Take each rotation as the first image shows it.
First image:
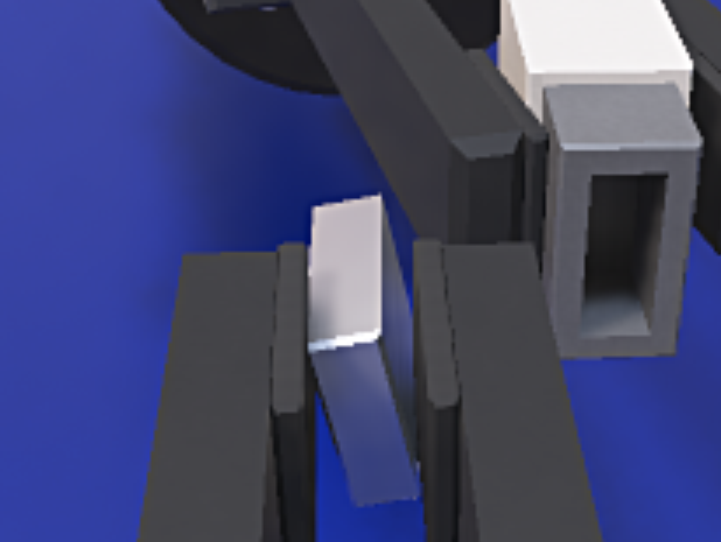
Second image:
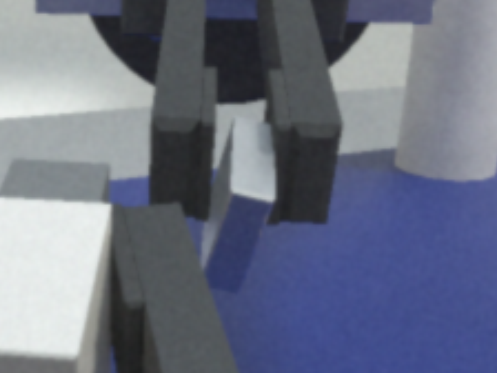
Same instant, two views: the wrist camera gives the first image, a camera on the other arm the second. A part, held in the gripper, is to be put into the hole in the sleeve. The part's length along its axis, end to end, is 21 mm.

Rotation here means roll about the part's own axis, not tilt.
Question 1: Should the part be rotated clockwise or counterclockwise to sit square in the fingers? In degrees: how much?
clockwise, 11°

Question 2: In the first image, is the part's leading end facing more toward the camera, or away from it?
away

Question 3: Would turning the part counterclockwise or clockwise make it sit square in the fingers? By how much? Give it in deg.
clockwise, 11°
